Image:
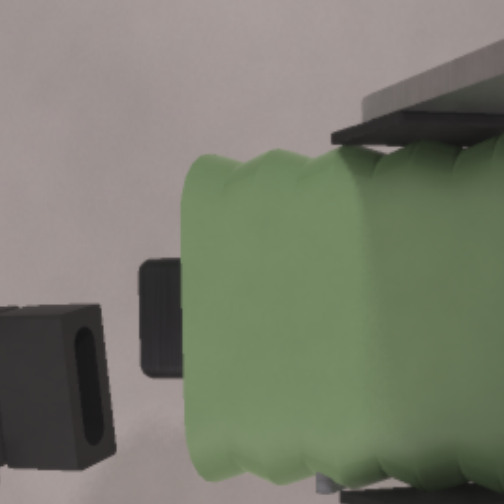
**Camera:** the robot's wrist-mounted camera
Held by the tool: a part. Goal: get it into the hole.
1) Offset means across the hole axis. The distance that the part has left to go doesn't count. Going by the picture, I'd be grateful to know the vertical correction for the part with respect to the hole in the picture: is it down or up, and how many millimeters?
Down, 7.9 mm

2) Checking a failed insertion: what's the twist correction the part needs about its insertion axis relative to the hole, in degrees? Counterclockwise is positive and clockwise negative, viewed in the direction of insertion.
8°

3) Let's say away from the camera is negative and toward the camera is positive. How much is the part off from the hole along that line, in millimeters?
+4.7 mm

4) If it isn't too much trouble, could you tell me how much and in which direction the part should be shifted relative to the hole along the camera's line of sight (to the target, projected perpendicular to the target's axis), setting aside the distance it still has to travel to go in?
4.7 mm away from the camera

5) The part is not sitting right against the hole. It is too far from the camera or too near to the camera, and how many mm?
Too near to the camera, by 4.7 mm.
